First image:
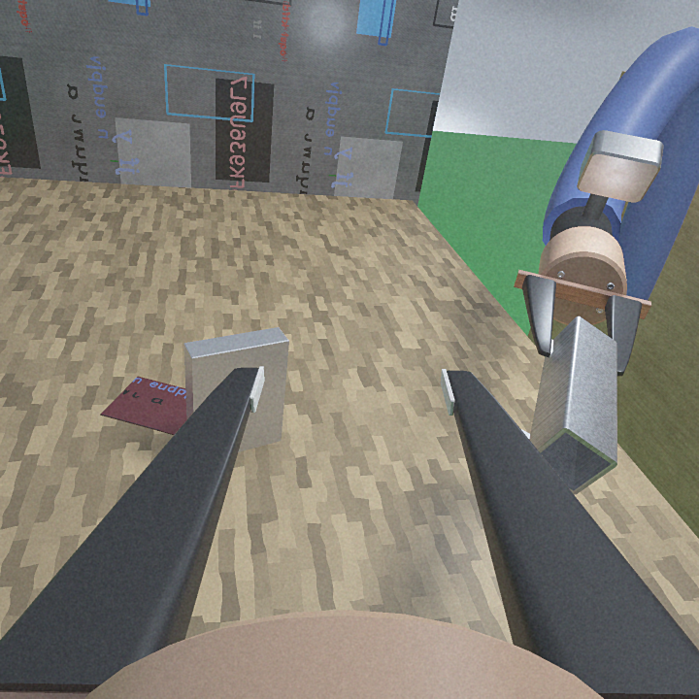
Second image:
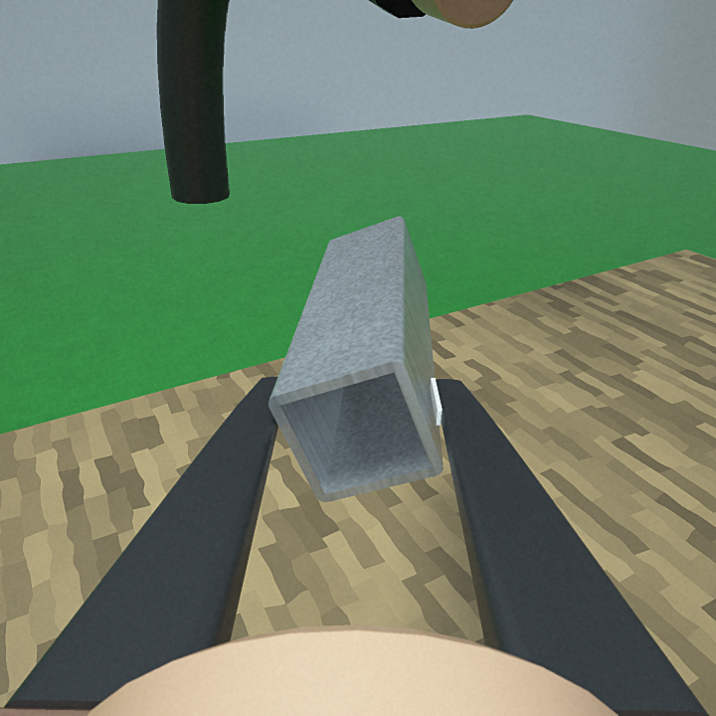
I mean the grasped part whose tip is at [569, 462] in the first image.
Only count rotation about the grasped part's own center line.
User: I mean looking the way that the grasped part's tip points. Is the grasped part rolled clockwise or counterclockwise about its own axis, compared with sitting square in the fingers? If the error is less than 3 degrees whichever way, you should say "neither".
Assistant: Counterclockwise
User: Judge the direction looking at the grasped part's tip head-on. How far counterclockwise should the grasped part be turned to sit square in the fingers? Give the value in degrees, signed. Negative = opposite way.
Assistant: 21
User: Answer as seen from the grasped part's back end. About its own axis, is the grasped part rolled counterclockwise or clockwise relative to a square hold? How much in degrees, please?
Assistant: Counterclockwise, 21 degrees
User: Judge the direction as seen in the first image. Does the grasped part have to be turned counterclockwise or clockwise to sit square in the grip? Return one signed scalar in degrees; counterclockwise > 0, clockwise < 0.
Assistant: 21
